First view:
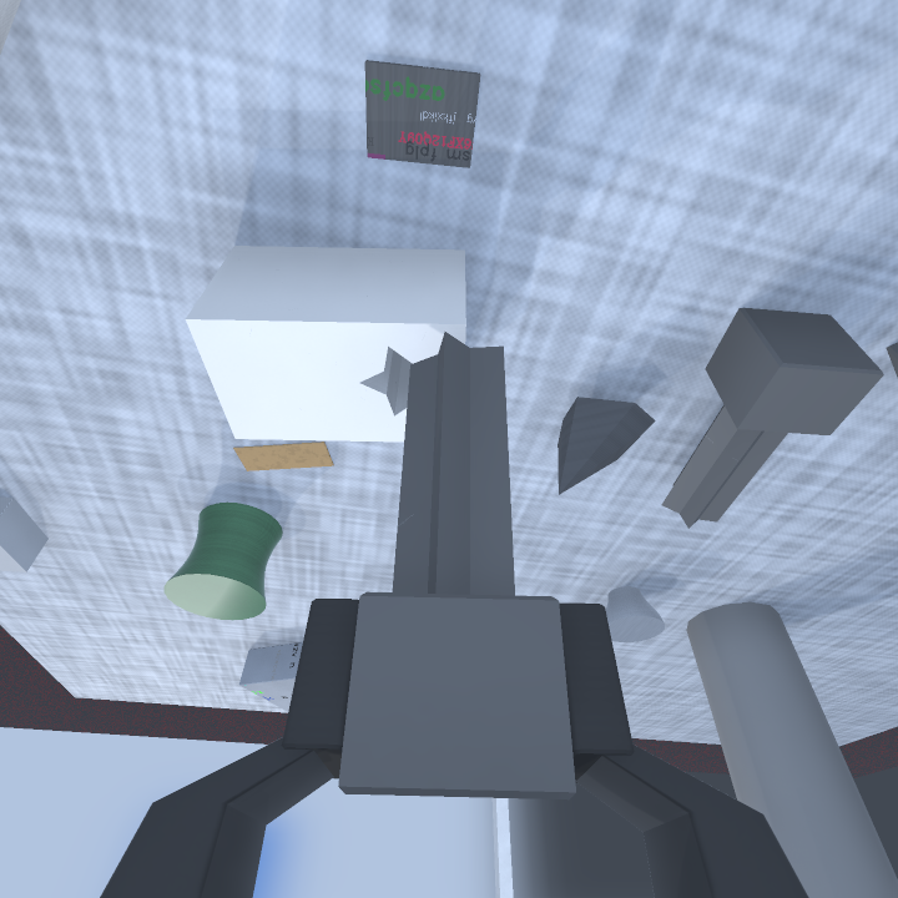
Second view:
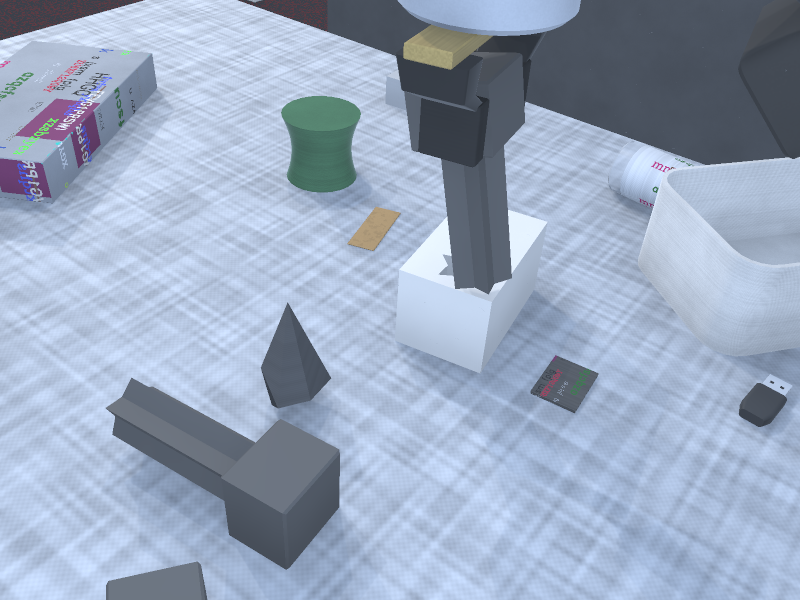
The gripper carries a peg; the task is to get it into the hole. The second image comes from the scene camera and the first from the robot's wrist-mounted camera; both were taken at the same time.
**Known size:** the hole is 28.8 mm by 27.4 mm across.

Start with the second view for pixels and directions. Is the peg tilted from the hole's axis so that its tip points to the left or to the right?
Right

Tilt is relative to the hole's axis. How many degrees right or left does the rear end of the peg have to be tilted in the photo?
11° right.

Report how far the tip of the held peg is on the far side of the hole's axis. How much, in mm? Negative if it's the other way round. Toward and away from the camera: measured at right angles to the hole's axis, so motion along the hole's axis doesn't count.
-21.0

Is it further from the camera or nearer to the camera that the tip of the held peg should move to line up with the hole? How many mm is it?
Further, 21.0 mm

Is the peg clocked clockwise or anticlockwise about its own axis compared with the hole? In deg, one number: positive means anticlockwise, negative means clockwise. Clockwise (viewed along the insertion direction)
0

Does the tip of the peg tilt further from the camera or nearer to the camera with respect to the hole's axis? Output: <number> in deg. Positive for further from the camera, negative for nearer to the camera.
-4
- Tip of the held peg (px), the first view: (460, 365)
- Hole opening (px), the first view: (406, 383)
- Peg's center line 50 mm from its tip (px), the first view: (458, 528)
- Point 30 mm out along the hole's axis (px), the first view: (398, 451)
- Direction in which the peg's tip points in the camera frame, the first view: [0.02, -0.85, 0.52]
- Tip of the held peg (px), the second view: (481, 278)
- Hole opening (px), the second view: (464, 267)
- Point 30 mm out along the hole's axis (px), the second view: (470, 216)
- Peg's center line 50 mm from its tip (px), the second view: (473, 182)
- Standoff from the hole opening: 9.9 mm
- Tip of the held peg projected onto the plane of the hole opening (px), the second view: (478, 295)
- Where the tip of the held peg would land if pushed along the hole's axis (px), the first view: (460, 345)
